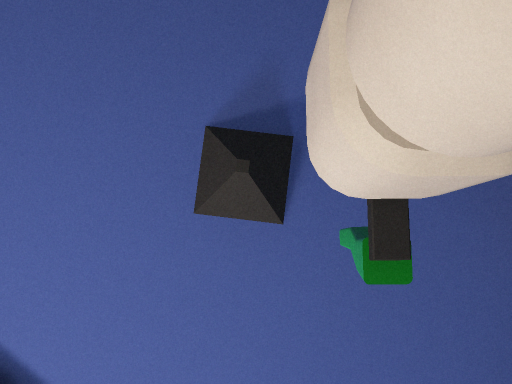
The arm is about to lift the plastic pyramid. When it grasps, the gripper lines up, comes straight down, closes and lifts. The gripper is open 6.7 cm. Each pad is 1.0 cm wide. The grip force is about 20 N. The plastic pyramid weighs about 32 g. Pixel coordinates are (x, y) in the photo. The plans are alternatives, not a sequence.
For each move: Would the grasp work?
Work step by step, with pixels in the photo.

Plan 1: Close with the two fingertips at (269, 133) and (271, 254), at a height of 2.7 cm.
Way in: clear.
Between the pads: nothing. They close 0.3 cm to the side of it.
Answer: No

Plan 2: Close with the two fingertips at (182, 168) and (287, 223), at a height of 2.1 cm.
Way in: clear.
The fingers overlap it by 0.3 cm from their tips.
They meet a corner or a slope.
That's too steep for friction to hold.
Answer: No
